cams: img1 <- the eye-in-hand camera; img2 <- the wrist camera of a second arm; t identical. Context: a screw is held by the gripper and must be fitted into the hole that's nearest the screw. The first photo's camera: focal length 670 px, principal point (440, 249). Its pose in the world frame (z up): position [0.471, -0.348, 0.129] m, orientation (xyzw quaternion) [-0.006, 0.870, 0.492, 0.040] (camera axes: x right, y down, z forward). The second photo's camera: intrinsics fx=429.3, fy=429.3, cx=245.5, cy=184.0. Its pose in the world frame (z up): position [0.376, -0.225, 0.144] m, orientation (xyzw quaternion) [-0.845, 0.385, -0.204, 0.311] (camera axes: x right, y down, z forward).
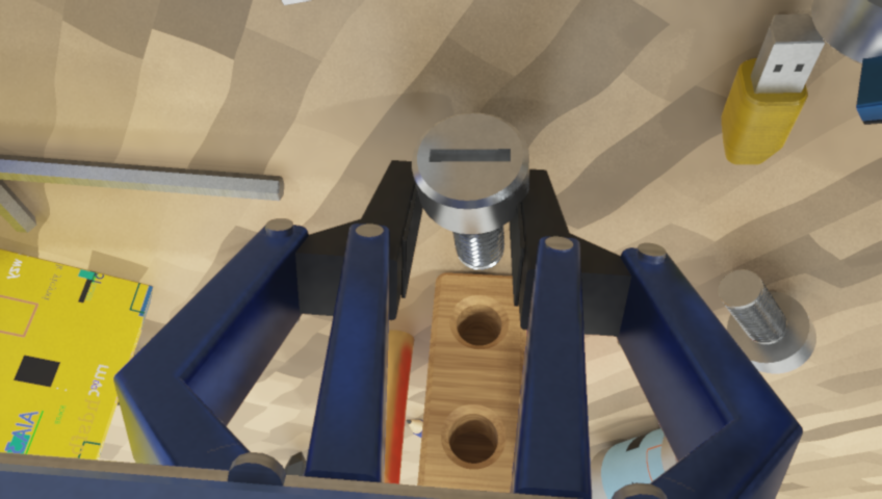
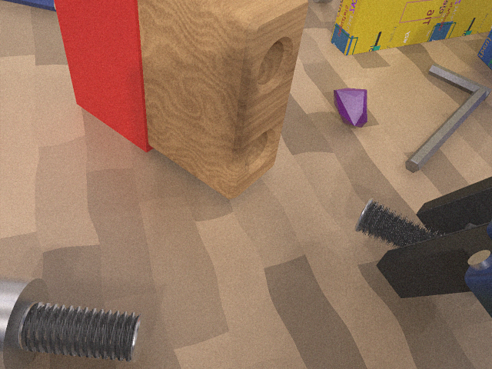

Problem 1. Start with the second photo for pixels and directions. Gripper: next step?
Tilt the screw's rear end 5 deg toward the bottom of the picture, pivoting on its tip. Move the screw 1 mm nearer to the camera. Then push it straight in.

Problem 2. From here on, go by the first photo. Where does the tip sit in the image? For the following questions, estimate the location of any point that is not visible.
(480, 248)

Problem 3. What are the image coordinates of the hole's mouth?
(479, 321)

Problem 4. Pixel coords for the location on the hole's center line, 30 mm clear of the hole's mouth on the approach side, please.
(481, 271)

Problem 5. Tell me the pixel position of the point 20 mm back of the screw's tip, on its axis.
(475, 205)

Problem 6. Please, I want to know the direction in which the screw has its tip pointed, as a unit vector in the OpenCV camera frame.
[0.10, 0.47, 0.88]

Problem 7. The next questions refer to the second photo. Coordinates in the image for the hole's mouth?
(260, 151)

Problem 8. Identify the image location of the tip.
(362, 214)

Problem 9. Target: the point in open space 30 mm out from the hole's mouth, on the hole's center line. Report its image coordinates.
(334, 196)

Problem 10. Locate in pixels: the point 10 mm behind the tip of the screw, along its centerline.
(393, 229)

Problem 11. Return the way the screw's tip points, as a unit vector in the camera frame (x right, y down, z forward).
[-0.82, -0.43, 0.37]

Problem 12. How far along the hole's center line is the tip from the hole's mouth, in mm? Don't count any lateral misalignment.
40 mm

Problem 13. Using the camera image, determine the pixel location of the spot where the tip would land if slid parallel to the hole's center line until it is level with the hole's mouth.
(261, 152)

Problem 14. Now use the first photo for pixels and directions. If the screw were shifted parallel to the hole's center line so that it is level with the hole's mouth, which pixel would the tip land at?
(477, 319)

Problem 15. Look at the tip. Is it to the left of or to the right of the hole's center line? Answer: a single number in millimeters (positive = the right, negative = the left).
-1
